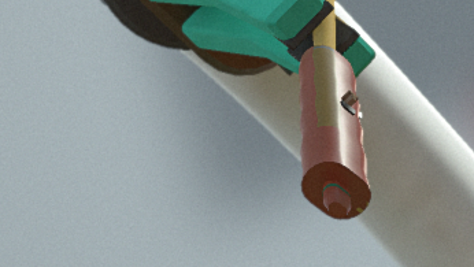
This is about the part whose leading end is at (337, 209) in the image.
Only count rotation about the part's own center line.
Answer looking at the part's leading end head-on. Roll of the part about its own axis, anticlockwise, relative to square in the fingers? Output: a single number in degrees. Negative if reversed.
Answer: 6

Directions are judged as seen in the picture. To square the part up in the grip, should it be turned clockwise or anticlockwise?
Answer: Clockwise
